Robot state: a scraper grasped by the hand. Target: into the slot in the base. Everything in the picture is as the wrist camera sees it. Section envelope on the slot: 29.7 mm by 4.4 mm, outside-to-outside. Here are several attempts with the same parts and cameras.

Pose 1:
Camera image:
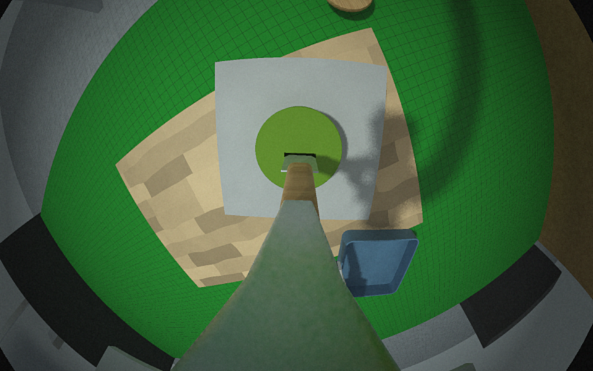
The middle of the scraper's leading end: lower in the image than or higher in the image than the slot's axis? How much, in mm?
0.0 mm
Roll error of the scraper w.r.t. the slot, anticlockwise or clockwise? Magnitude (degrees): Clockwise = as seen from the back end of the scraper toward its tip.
0°
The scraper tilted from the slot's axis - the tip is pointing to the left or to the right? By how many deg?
0°
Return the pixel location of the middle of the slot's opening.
[300, 155]
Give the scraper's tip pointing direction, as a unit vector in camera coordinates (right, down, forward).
[0.05, -0.38, 0.93]

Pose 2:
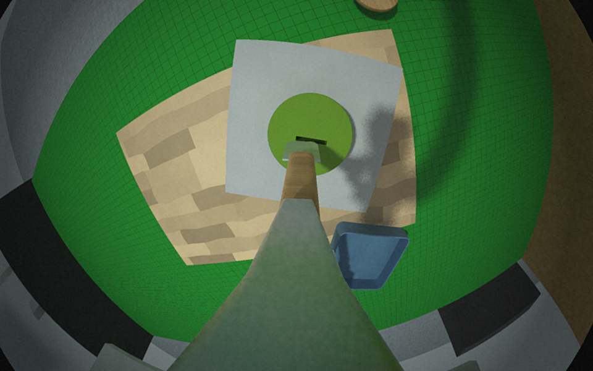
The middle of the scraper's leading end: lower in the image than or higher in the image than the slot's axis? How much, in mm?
higher, 1.1 mm
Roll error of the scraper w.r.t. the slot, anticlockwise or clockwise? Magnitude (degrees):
anticlockwise, 7°
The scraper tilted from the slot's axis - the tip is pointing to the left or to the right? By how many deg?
right, 1°
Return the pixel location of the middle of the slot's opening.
[311, 140]
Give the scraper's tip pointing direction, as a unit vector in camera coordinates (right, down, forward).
[0.06, -0.47, 0.88]

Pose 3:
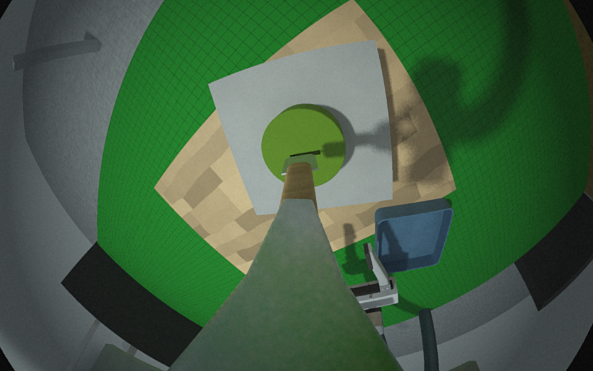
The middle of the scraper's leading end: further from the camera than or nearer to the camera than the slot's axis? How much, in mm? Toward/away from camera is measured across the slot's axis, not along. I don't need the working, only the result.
nearer, 0.9 mm
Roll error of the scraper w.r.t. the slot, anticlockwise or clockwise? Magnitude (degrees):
clockwise, 4°
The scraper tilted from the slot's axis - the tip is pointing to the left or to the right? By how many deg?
left, 5°
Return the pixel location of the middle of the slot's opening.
[305, 154]
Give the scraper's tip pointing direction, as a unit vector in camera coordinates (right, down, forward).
[0.05, -0.38, 0.93]
